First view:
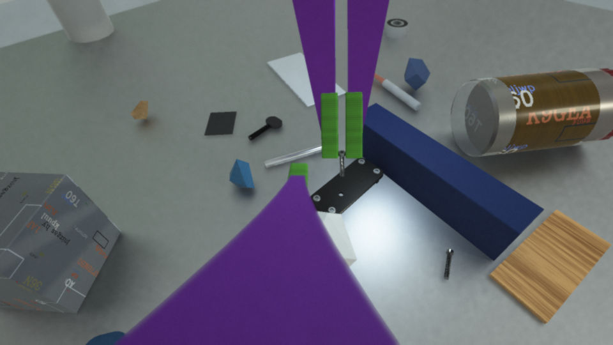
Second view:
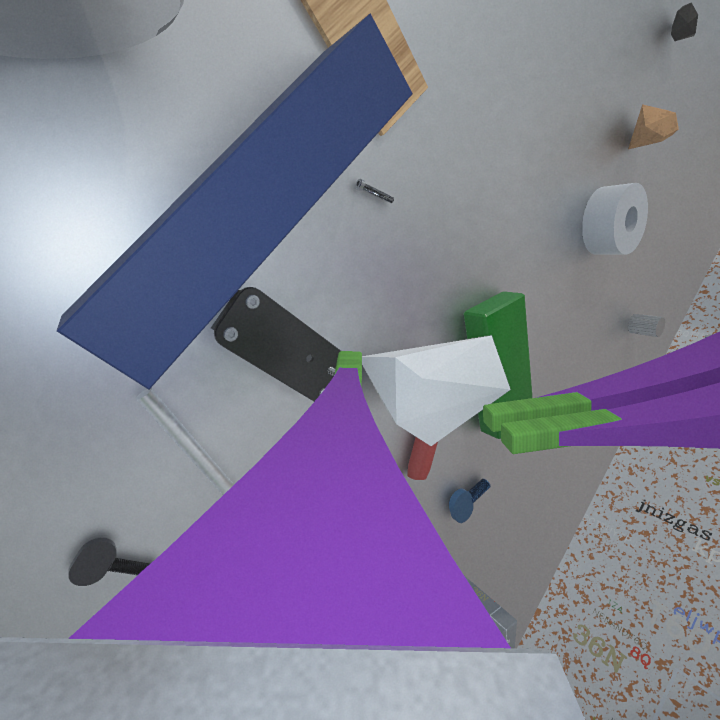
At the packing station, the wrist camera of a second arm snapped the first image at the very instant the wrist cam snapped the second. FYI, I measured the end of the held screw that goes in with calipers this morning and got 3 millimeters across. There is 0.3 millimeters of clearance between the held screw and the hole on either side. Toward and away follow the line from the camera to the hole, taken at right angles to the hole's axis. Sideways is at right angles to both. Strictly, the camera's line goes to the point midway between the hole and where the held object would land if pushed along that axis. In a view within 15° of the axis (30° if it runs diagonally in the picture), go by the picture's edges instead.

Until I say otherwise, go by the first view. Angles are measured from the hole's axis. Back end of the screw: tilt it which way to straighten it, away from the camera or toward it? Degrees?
Toward the camera, 5°
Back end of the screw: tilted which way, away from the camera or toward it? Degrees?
Away from the camera, 5°
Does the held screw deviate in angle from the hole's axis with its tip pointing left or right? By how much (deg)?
Right, 4 degrees
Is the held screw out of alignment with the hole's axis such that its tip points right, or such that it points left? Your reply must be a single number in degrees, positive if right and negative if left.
4
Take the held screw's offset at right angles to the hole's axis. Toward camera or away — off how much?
1 mm away from the camera.
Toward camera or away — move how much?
1 mm toward the camera.
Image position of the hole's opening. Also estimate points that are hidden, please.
(341, 194)
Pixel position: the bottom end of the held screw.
(342, 175)
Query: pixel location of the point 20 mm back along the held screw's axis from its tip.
(341, 152)
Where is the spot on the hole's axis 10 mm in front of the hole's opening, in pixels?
(341, 185)
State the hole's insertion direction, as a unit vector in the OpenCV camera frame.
[0.03, 0.66, 0.75]
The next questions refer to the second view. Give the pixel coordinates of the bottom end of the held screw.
(330, 370)
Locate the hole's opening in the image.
(310, 358)
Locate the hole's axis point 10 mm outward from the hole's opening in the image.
(321, 363)
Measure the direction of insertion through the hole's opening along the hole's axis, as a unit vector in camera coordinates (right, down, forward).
[-0.55, -0.22, 0.80]
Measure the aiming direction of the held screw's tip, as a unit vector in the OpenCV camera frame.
[-0.47, -0.30, 0.83]
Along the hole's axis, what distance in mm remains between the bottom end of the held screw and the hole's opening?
20 mm
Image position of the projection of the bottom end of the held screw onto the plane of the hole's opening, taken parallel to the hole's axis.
(308, 359)
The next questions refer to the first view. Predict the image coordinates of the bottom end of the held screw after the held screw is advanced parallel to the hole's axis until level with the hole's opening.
(340, 192)
